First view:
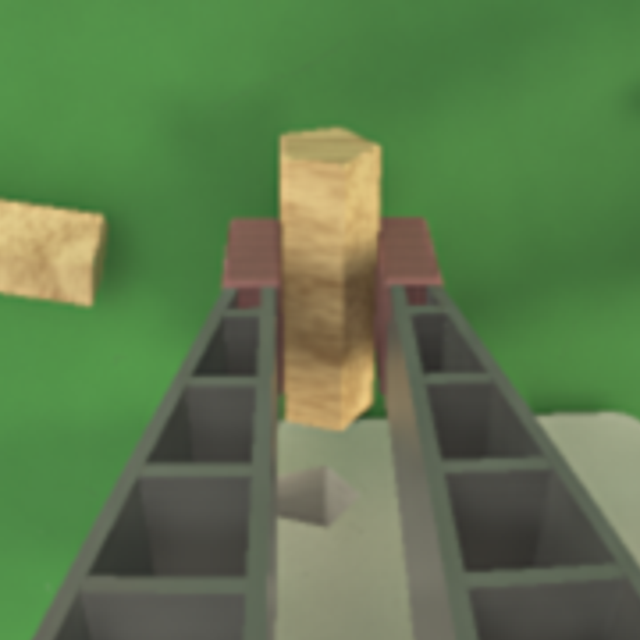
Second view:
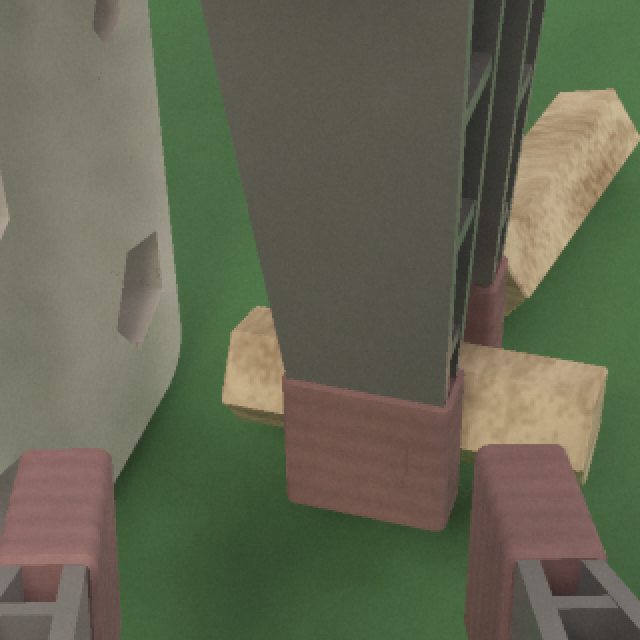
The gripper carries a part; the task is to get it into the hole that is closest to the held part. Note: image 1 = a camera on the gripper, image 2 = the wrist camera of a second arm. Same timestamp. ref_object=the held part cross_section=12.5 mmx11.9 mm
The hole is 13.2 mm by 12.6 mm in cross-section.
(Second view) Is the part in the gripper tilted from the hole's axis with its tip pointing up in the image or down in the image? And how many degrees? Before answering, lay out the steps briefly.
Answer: Tip at [240, 363]
30 mm back along its center line: [512, 413]
If it were straight, that would be at [512, 413]
The difference has a component of 0.0 px up in the image
At about 9.67 px/mm, that's 0.0 / 9.67 = 0.0 mm
Its tail end leans asin(0.0 / 30) = 0° that way
=> 0°
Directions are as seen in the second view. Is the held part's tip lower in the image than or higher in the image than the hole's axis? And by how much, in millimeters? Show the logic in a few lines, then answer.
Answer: Tip at [240, 363], hole at [140, 291]
Gap along the axis ≈ 11.8 mm
Pushed straight in, it lands at [139, 344]
Its miss has a component of 52.9 px down in the image
Scale that way ≈ 9.24 px/mm
Offset = 52.9 / 9.24 = 5.7 mm
=> 5.7 mm lower
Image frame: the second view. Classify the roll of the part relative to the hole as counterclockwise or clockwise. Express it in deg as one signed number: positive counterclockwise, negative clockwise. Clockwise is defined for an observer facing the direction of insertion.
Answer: 0
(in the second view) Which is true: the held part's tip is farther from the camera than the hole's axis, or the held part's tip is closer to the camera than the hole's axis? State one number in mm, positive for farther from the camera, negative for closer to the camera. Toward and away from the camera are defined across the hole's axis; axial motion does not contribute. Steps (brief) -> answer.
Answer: The second view: tip at [240, 363], hole at [140, 291]
The first view: tip at [324, 404], hole at [311, 495]
Let g be the gap along the axis, d the offset away from the second view's camera, and s the offset downward in the second view
s ≈ 5.7 mm
In the second view it looks 11.9 mm out along the axis: 0.94 g + 0.35 d - 0.01 s = 11.9
In the first view it looks 1.8 mm across the axis (right is positive): -0.77 d + 0.64 s = 1.8
Solving: g = 11.8 mm, d = 2.4 mm
=> 2.4
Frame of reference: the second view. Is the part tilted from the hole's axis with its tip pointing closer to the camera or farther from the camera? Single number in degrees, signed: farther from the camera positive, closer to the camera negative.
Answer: 0
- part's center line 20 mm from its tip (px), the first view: [324, 280]
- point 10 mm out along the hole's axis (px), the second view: [227, 306]
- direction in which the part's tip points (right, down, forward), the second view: [-0.95, -0.20, 0.24]
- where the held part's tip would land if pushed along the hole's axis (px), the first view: [324, 468]
